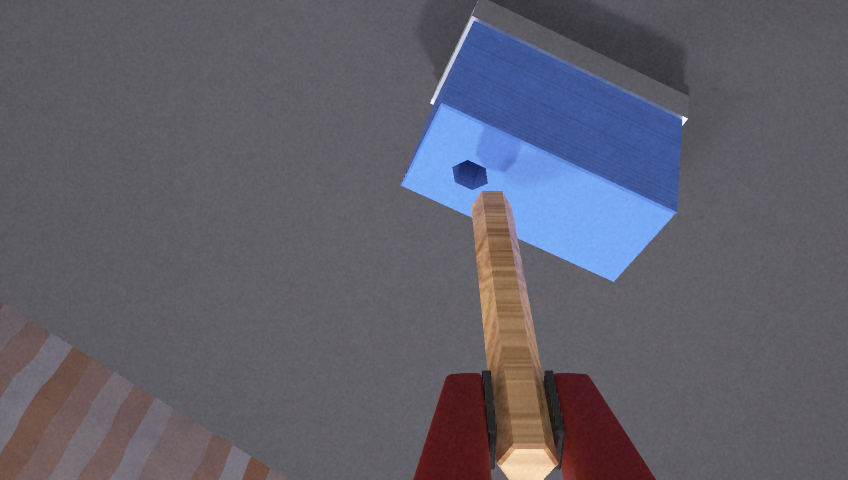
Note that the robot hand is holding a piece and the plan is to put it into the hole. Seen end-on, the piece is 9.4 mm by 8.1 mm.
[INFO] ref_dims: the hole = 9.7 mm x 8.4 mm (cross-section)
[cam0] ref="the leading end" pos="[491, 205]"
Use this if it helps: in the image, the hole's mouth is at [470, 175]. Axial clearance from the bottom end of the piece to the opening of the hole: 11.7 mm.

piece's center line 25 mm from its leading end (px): [499, 264]
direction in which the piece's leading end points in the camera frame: [0.00, -0.52, 0.85]
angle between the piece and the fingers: 0°
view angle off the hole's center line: 42°
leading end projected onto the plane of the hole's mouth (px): [500, 173]
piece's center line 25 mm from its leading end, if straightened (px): [468, 284]
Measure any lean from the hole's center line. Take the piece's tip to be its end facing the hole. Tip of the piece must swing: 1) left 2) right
2
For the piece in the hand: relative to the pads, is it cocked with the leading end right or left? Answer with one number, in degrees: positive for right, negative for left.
0
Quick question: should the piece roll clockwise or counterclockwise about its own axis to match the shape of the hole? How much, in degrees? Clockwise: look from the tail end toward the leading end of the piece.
22° clockwise
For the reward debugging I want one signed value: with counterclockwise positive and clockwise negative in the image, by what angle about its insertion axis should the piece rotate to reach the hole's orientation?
-22°
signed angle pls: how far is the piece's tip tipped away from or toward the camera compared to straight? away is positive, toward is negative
+17°
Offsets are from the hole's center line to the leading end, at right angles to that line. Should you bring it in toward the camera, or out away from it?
Out away from it
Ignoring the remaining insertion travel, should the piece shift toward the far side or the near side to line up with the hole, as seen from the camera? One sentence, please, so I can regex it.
It should shift toward the far side.
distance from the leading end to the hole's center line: 7.8 mm
